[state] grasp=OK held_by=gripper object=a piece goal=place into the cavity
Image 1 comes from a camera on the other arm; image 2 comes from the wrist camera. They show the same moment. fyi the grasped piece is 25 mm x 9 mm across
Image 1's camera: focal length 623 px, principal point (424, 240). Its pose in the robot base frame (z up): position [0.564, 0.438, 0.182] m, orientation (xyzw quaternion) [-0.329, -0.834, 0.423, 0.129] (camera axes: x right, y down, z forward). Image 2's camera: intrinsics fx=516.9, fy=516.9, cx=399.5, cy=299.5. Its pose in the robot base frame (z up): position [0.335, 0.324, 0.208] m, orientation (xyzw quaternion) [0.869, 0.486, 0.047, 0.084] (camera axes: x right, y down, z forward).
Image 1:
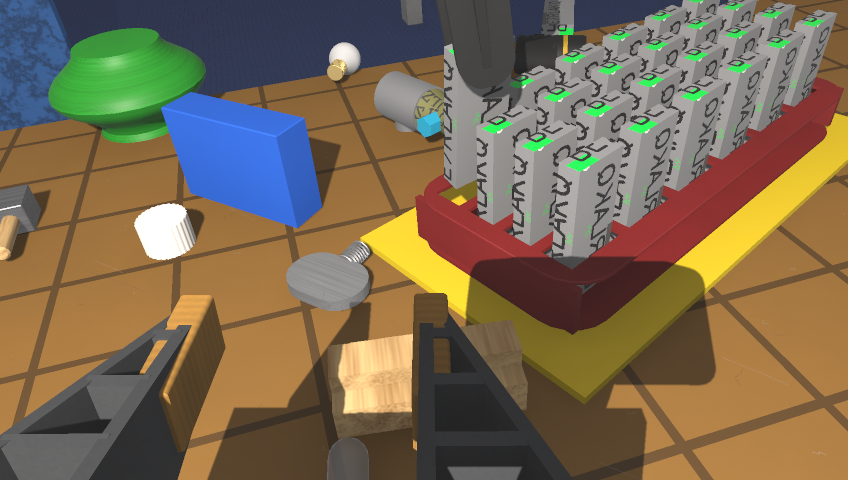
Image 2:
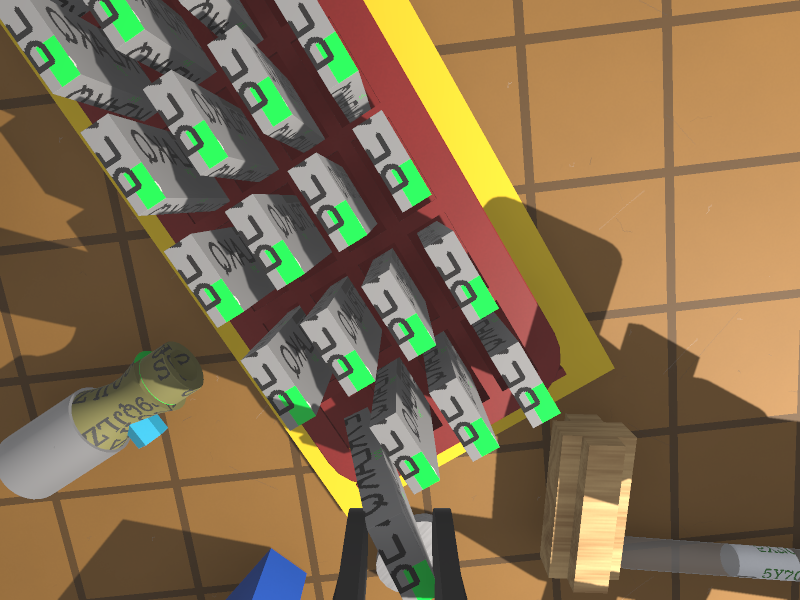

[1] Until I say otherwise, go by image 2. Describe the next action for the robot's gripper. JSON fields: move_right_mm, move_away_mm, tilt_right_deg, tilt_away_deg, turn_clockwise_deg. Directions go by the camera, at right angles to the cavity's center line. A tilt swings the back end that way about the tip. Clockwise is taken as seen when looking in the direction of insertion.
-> {"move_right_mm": -5.1, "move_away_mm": 0.2, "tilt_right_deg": -11, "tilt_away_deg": 2, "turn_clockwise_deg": -9}
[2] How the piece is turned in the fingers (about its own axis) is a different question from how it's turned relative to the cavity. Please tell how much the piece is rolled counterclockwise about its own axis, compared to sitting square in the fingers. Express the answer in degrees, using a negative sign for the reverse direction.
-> 23
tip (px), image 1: (473, 172)
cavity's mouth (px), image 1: (472, 185)
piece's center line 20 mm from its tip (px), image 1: (475, 135)
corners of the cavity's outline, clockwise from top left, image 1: (435, 192), (484, 166), (508, 177), (459, 205)
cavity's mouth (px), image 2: (357, 428)
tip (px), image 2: (370, 442)
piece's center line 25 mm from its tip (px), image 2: (380, 478)
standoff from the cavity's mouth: 9.9 mm
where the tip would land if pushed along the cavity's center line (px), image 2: (371, 430)
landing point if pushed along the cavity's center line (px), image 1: (473, 191)
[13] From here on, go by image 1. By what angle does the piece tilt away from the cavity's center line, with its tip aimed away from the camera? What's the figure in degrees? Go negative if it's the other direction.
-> 11
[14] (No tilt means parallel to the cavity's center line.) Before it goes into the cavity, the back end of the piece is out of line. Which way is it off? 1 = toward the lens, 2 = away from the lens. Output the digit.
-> 1
